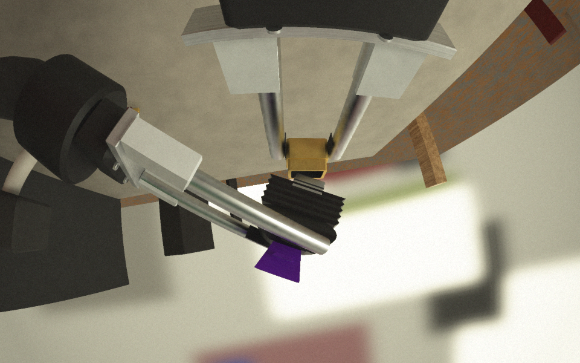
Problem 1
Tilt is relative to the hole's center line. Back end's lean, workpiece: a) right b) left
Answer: b

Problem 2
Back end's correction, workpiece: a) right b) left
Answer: a

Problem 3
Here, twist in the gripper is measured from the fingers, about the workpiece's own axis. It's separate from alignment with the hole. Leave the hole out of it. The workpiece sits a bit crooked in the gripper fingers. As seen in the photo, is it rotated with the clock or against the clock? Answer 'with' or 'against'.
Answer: against

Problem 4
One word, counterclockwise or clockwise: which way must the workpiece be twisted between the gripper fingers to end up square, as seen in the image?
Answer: clockwise

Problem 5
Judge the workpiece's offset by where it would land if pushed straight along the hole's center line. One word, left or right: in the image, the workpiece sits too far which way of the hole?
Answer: right

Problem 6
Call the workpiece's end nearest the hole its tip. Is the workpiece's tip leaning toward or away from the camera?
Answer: It's leaning away from the camera.

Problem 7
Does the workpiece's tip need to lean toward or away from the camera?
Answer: It needs to lean toward the camera.

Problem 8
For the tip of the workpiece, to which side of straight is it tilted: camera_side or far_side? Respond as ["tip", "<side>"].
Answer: ["tip", "far_side"]
